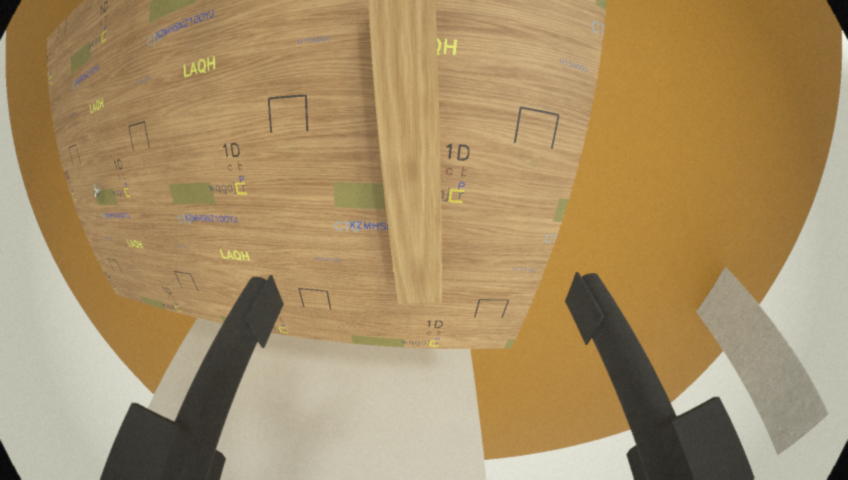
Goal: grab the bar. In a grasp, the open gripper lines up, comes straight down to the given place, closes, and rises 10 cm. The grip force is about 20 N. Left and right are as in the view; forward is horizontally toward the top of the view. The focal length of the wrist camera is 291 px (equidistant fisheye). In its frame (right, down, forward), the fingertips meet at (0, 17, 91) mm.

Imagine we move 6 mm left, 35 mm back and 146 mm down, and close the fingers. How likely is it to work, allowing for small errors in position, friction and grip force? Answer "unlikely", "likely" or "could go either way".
likely

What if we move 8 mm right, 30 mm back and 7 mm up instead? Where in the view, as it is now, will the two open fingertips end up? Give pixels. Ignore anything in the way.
(315, 358) and (568, 351)

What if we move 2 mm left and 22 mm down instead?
(293, 253) and (544, 250)

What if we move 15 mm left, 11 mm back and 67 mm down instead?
(305, 222) and (487, 219)

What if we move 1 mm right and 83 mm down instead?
(338, 191) and (512, 189)

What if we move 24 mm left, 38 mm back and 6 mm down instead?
(265, 339) and (486, 346)

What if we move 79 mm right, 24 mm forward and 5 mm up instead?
(533, 238) and (730, 236)

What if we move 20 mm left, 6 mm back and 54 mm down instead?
(288, 226) and (485, 223)
